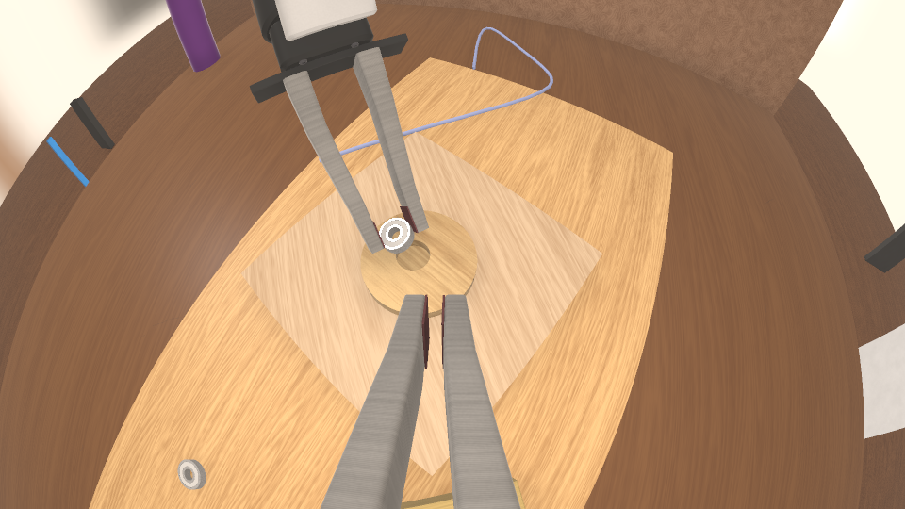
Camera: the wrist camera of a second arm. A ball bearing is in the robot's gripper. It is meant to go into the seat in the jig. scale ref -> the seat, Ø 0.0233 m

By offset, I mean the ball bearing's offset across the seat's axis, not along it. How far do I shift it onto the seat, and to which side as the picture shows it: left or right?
7.8 mm to the right

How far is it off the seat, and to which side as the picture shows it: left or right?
7.8 mm to the left

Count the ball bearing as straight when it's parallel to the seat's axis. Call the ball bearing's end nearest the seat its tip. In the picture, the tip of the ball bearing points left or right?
right

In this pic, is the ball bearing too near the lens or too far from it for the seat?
Too far

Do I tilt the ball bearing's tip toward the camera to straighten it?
Yes.

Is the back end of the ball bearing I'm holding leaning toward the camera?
Yes.

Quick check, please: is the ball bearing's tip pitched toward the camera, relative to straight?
No
